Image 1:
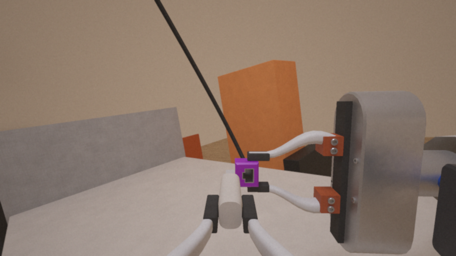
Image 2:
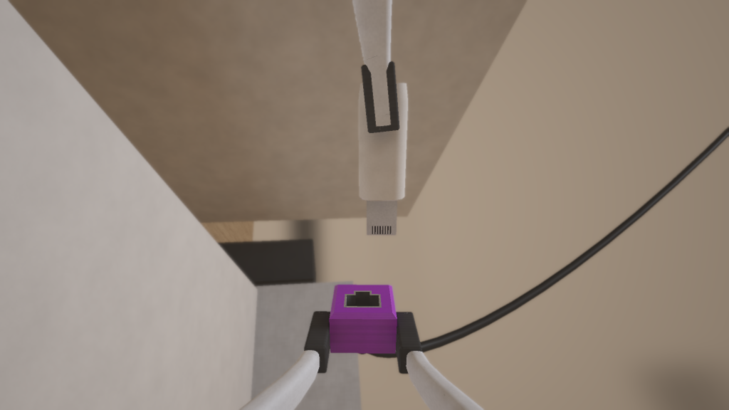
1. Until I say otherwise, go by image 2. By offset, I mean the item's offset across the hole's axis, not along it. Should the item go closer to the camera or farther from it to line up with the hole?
Closer
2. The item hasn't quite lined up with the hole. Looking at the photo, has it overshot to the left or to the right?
It has overshot to the right.
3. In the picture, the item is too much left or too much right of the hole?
Too much right
